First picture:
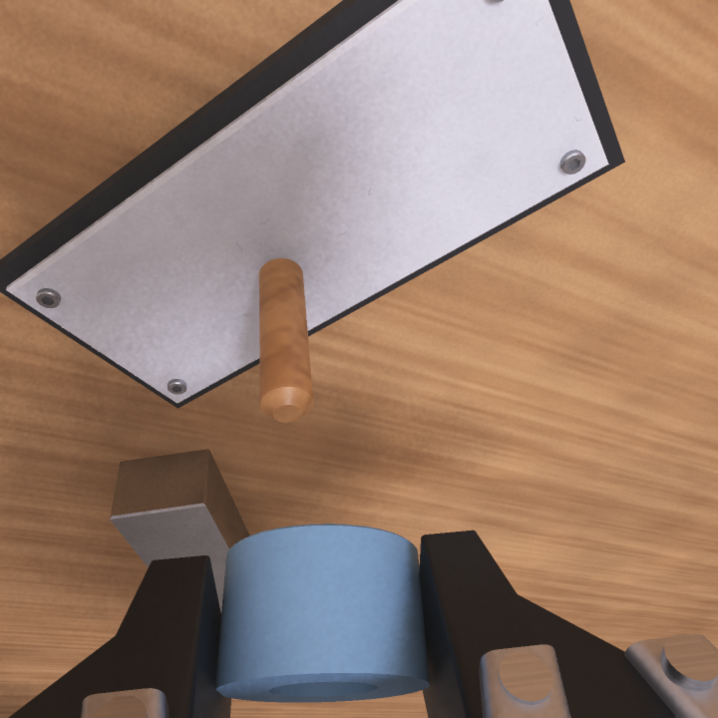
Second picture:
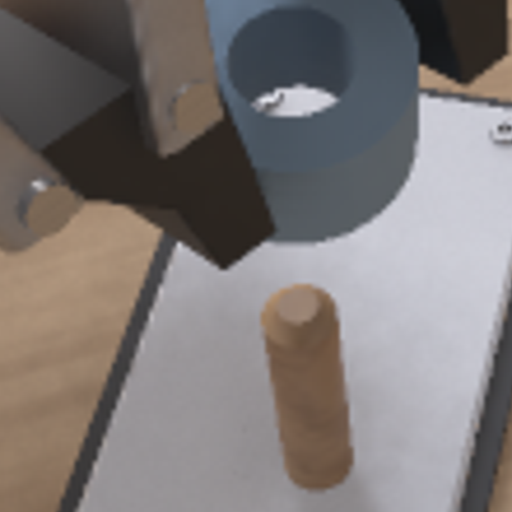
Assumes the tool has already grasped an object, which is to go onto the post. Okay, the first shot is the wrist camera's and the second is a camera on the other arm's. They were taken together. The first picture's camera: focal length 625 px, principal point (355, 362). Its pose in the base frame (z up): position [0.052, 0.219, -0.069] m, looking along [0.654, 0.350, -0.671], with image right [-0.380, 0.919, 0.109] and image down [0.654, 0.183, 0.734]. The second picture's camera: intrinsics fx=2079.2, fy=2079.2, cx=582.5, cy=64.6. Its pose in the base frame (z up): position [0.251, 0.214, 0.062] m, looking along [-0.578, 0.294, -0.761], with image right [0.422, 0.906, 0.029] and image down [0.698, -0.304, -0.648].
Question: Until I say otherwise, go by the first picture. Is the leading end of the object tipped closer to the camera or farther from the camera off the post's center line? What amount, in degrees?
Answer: Closer, 8 degrees
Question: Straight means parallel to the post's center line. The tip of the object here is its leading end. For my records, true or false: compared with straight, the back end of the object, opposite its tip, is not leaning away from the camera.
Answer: False
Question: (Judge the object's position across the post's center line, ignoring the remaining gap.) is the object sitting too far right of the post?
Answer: yes
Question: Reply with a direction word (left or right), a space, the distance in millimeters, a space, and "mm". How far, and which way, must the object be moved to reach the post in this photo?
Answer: left 3.7 mm
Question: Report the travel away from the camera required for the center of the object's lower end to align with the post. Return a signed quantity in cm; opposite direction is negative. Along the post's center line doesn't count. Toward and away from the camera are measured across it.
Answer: 0.16
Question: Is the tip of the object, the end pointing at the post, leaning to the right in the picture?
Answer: Yes
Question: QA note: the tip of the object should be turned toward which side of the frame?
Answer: Left
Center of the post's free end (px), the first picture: (287, 413)
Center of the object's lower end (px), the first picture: (322, 556)
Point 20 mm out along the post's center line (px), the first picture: (292, 531)
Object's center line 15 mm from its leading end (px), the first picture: (323, 687)
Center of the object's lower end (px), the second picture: (297, 139)
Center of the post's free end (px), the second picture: (298, 305)
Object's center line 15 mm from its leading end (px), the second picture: (292, 61)
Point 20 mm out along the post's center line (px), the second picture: (283, 195)
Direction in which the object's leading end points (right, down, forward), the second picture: [-0.08, 0.52, 0.85]
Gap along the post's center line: 2.46 cm
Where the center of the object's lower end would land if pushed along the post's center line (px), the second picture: (314, 277)
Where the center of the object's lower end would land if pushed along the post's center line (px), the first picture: (311, 405)
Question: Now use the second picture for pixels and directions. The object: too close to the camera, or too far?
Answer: Too far
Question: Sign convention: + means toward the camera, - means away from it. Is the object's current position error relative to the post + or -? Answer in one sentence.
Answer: The error is -.
